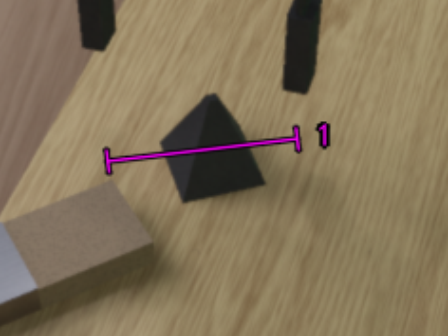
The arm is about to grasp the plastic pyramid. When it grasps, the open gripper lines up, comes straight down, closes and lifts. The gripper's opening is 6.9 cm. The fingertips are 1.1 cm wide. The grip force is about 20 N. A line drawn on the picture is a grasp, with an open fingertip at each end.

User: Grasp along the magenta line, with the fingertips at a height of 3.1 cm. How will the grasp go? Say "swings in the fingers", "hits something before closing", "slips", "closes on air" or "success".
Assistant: closes on air
